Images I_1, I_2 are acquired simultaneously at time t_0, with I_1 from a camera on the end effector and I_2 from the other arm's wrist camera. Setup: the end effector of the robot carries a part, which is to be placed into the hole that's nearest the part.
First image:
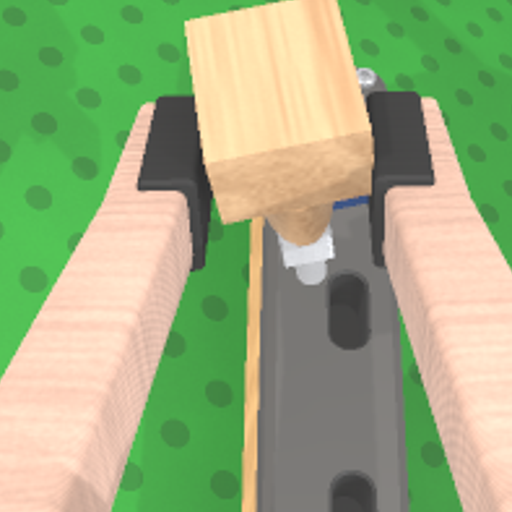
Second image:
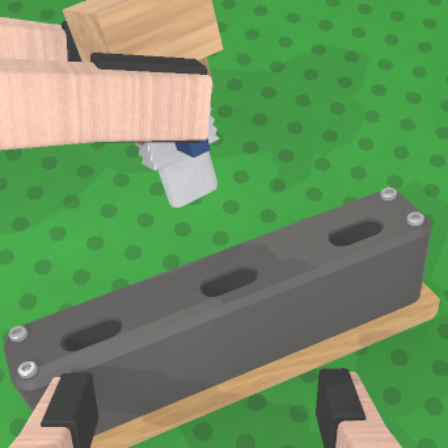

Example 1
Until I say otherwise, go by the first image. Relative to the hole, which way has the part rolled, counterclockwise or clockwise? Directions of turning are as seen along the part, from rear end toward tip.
Counterclockwise
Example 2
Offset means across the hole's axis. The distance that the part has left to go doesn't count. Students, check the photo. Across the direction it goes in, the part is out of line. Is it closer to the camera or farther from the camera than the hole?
Closer
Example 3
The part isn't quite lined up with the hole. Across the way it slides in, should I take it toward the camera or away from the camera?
away
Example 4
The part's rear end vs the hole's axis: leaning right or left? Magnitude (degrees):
10° left
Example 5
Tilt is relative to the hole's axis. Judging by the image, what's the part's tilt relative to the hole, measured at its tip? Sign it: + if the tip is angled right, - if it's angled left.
10°
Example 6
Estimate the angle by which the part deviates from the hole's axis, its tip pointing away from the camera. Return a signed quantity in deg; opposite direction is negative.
5
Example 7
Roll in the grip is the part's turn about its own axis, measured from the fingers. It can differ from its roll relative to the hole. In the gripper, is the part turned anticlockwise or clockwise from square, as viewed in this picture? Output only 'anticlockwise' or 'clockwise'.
anticlockwise
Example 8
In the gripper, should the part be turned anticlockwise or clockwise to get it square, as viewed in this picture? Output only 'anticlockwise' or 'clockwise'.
clockwise
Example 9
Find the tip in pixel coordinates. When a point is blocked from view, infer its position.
[306, 249]
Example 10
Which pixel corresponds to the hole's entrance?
[348, 309]
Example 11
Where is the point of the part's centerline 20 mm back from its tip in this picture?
[294, 185]
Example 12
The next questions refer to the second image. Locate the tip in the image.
[194, 195]
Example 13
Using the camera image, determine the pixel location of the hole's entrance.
[229, 280]
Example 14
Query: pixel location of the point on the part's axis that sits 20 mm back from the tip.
[171, 120]
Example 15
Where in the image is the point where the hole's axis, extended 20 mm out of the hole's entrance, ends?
[218, 224]
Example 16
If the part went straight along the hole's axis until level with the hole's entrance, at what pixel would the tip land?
[208, 263]
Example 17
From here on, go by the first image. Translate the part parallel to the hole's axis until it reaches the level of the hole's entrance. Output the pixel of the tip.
[295, 317]
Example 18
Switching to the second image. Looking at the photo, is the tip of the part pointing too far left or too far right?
It's pointing too far right.
